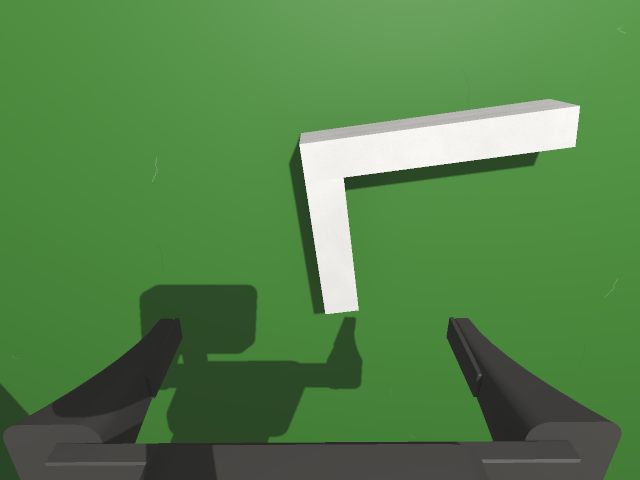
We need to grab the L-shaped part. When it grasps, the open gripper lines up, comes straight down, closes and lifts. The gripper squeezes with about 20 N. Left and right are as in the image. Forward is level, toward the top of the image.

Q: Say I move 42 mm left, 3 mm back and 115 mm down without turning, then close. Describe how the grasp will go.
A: A finger hits the L-shaped part on the way in.

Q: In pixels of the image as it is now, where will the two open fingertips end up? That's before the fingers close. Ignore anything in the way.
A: (166, 220) and (327, 220)

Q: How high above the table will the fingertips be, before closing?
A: 16 mm

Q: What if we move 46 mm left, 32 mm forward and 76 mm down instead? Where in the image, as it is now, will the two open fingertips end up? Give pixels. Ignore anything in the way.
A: (124, 186) and (323, 187)

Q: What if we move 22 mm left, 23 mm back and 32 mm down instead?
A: (160, 326) and (375, 326)
